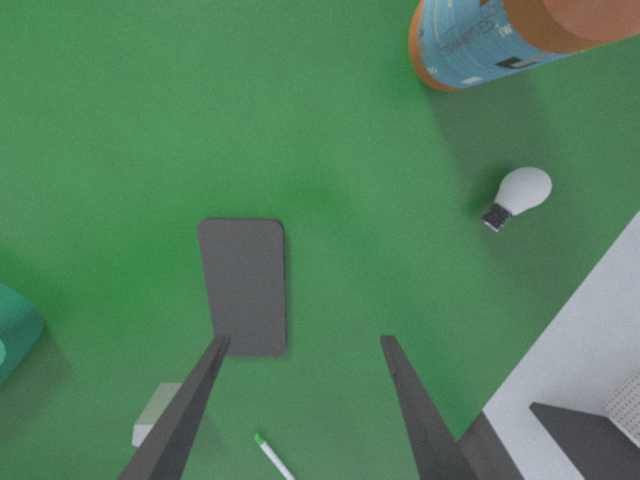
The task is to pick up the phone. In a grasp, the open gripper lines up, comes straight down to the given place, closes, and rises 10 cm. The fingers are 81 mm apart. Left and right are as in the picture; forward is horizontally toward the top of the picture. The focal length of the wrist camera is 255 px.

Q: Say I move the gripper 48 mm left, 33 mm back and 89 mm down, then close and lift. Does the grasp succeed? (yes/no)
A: no

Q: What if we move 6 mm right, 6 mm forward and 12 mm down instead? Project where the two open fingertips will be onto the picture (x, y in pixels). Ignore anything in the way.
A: [246, 313] and [385, 313]

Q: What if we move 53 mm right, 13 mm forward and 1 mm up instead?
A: [328, 317] and [481, 318]

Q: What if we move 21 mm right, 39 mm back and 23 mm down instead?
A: [279, 356] and [396, 356]

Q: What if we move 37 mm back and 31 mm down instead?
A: [251, 345] and [364, 345]

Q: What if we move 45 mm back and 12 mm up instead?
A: [235, 415] and [378, 414]

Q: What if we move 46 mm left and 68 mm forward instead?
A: [103, 218] and [289, 220]

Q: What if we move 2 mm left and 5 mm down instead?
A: [230, 331] and [374, 331]
